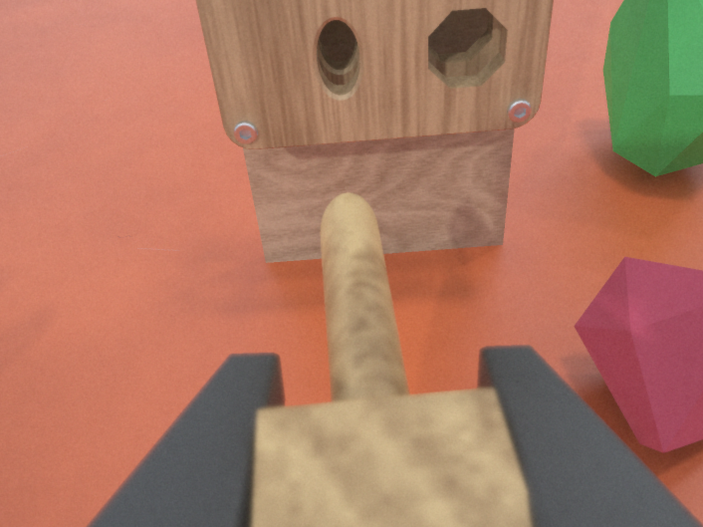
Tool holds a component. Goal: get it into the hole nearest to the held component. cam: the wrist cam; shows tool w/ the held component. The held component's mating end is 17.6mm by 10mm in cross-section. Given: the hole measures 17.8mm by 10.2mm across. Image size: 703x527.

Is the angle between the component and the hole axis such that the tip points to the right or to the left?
left
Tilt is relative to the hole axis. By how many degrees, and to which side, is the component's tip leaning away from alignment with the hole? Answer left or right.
3 degrees, left
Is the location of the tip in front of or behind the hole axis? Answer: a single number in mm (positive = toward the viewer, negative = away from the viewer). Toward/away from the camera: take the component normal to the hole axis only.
-7.3
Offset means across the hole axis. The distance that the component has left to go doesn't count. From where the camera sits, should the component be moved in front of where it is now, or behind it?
in front
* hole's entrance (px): [338, 60]
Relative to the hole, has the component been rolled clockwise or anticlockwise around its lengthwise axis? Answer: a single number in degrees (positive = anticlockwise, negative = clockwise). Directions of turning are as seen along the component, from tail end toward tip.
-1
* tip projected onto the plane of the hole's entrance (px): [342, 90]
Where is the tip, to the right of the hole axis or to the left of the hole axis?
right
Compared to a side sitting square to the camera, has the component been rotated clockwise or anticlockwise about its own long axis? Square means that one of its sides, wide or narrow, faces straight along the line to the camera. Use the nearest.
clockwise
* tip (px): [349, 237]
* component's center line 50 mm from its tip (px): [382, 498]
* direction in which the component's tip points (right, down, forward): [-0.08, -0.65, 0.76]
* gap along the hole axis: 60.3 mm
